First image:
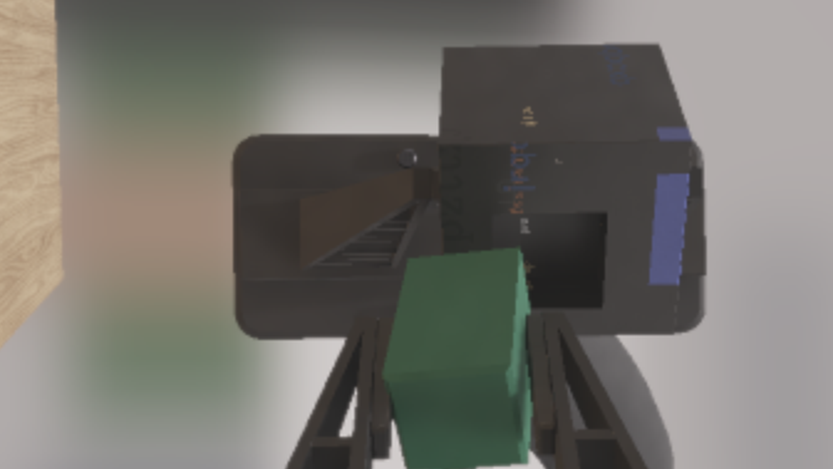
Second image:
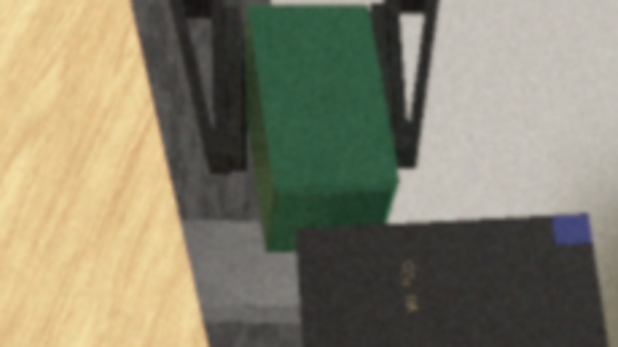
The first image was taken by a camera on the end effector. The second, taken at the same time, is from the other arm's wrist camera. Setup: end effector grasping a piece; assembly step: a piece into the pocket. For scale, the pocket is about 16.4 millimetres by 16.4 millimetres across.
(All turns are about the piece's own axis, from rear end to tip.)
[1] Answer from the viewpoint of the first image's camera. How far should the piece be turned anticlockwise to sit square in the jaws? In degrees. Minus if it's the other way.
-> -8
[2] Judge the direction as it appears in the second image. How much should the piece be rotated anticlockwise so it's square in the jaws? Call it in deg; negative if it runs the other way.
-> 8
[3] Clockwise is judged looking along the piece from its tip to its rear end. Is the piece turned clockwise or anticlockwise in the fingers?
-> Clockwise
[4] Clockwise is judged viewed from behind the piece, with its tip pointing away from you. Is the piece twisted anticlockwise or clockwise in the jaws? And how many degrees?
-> 8° anticlockwise
